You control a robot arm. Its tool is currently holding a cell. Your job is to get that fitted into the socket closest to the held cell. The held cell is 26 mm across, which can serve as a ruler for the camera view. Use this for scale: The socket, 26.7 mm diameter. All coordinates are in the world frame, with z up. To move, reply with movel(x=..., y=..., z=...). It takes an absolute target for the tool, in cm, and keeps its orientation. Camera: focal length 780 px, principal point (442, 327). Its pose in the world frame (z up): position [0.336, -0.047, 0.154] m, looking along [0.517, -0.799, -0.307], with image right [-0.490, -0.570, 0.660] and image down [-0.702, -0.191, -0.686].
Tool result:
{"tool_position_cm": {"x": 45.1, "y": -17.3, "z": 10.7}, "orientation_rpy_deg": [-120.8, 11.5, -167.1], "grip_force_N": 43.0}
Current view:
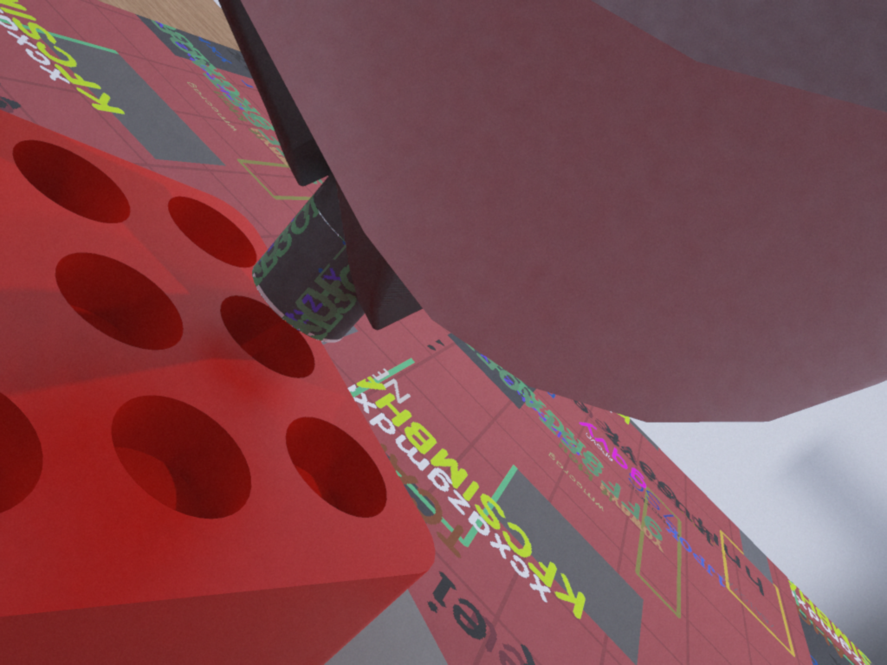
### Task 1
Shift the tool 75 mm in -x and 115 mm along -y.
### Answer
movel(x=37.6, y=-28.8, z=10.7)
